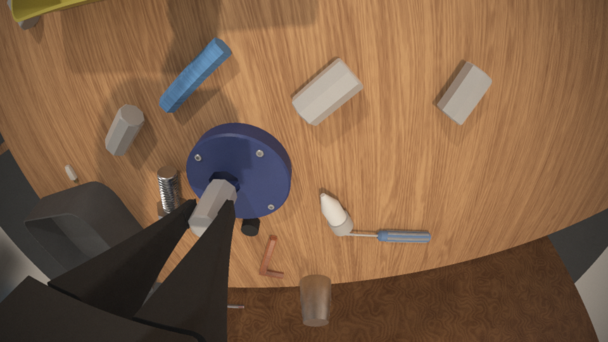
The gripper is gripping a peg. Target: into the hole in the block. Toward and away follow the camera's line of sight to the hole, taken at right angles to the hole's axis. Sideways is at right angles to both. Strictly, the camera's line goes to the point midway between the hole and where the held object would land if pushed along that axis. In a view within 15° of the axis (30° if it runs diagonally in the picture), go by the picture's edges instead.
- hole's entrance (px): (224, 184)
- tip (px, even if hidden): (222, 190)
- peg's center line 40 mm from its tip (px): (206, 224)
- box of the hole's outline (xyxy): [209, 171, 240, 195]
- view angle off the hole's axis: 44 degrees
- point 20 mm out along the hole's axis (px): (218, 200)
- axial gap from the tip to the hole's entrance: 9 mm
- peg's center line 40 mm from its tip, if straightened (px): (209, 227)
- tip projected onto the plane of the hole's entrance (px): (225, 184)

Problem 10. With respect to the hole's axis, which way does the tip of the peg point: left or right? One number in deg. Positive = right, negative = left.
+4

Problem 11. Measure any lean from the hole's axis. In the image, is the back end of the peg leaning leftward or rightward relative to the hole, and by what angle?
Leftward, 4°

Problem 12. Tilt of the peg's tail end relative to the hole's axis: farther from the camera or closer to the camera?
closer

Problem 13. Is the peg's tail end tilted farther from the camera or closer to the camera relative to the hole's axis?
closer
